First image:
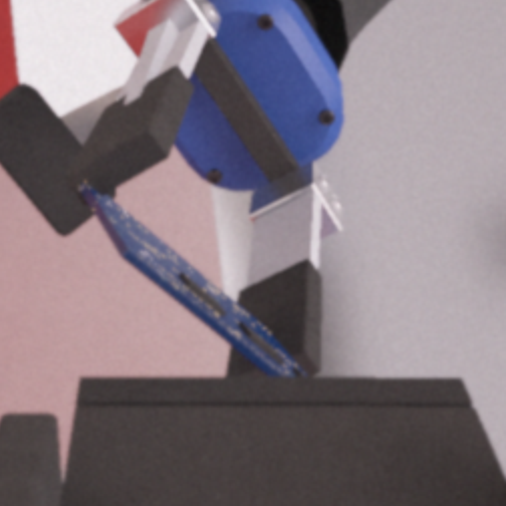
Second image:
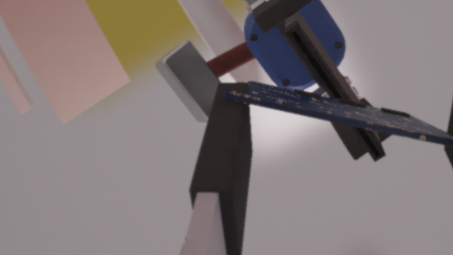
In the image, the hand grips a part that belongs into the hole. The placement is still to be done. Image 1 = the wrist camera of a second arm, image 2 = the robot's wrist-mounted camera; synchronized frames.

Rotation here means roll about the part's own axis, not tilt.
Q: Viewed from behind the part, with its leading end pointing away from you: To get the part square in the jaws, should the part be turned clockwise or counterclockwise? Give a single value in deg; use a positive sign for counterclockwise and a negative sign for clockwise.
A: 13
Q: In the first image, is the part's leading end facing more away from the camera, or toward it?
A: toward
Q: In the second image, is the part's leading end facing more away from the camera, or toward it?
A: away
